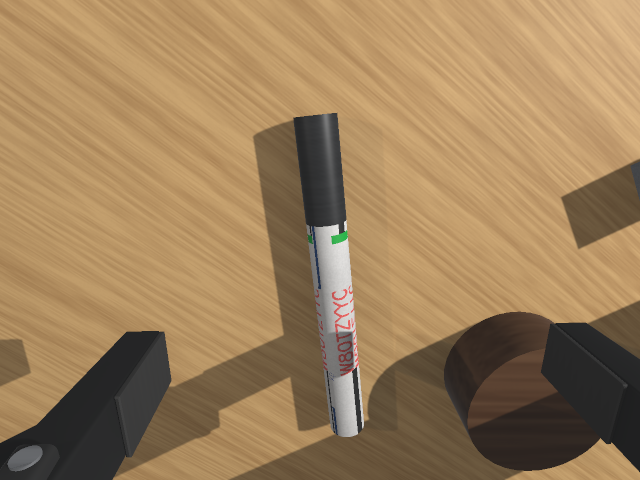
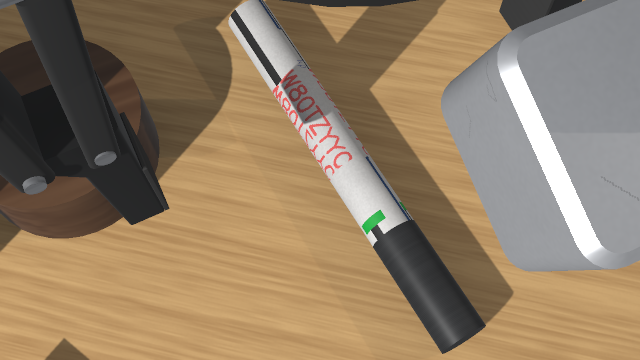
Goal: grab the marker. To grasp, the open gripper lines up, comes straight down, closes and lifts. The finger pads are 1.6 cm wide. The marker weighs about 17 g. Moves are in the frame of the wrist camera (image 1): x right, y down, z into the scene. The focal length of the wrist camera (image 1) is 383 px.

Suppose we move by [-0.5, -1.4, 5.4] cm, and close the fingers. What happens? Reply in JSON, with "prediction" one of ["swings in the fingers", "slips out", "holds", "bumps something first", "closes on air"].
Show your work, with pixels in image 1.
Open fingertips: [207, 283] and [459, 279]
Their height above the table: 0.4 cm
Way in: clear.
The fingers overlap it by 1.2 cm from their tips.
Width at the pads: 1.6 cm
Once gripped, the pads press on it head-on.
Weight: about 17 g
Center of mass: [333, 289], 0.2 cm horizontally from the middle of where it's gripped
The pads can hold that.
Answer: {"prediction": "holds"}
